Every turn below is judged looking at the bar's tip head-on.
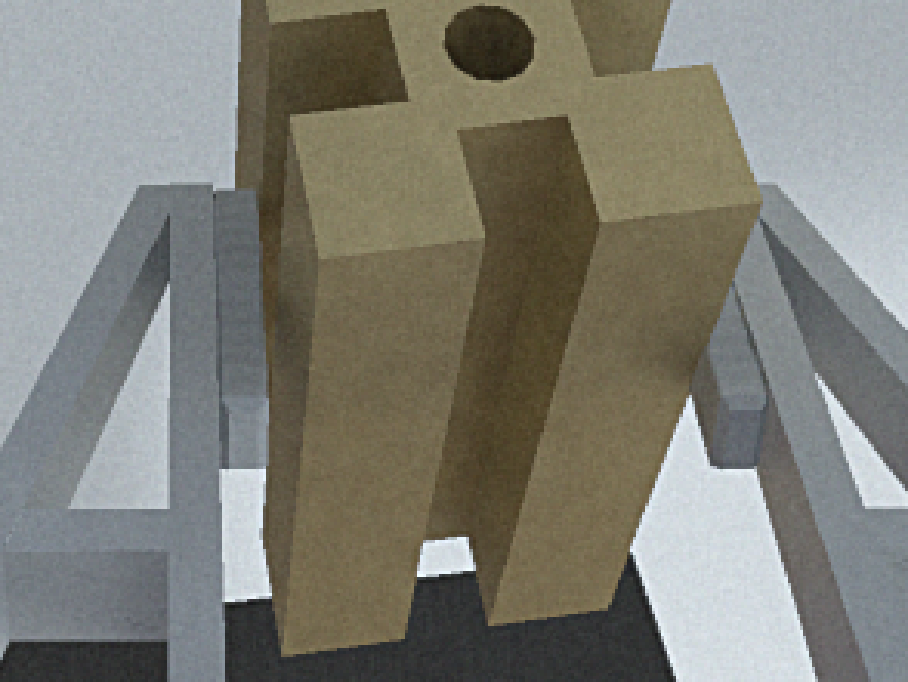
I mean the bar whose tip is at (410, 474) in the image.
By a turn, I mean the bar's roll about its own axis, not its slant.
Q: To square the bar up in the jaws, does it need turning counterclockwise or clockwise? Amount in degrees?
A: counterclockwise, 8 degrees

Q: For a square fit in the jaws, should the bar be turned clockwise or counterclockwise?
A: counterclockwise
